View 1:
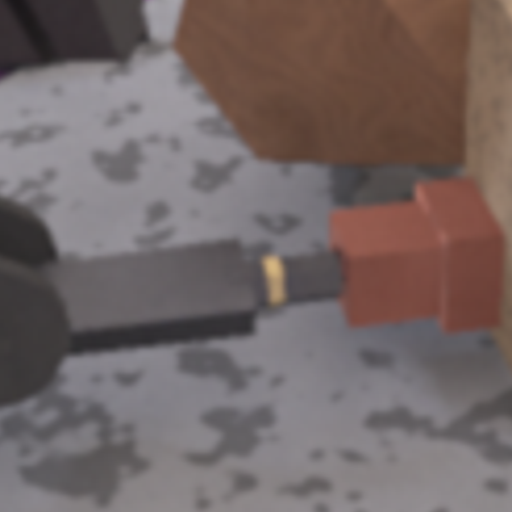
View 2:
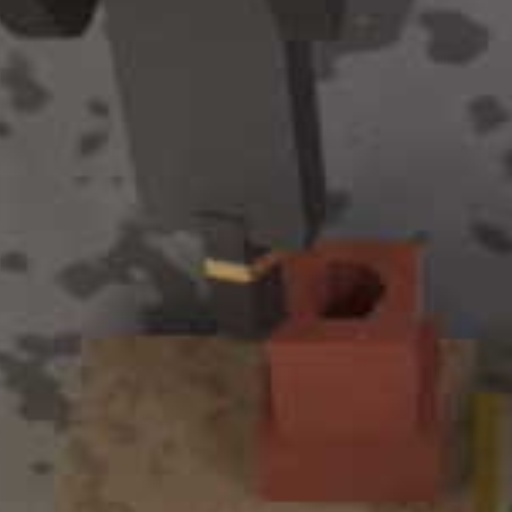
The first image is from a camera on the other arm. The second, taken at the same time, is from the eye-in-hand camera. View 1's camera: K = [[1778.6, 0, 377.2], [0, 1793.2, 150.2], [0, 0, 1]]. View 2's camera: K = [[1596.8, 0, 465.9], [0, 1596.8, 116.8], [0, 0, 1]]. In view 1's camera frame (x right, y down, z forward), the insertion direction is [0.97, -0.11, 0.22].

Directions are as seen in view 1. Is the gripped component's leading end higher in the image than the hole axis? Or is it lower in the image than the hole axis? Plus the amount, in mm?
Lower, 0.7 mm
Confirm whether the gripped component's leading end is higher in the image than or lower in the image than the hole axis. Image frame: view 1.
Lower
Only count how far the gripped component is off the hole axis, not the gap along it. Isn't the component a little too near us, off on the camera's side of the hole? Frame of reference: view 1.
Yes
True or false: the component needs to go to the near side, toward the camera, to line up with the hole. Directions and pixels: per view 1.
False
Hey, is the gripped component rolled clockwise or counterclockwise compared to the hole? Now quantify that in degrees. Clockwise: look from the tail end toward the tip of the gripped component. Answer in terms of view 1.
Clockwise, 13 degrees
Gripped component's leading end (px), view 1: (338, 274)
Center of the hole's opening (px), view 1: (339, 269)
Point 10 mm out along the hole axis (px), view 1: (274, 278)
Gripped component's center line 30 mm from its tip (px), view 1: (132, 300)
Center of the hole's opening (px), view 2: (344, 289)
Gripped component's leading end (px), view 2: (249, 313)
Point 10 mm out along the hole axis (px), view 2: (339, 217)
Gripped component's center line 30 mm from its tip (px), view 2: (215, 70)
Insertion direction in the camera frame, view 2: [-0.01, 0.71, 0.70]
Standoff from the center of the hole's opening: 2.0 mm
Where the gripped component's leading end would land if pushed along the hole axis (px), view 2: (251, 327)
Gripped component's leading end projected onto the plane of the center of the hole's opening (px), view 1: (351, 272)
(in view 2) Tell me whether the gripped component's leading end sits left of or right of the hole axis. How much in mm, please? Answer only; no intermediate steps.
Left, 8.8 mm
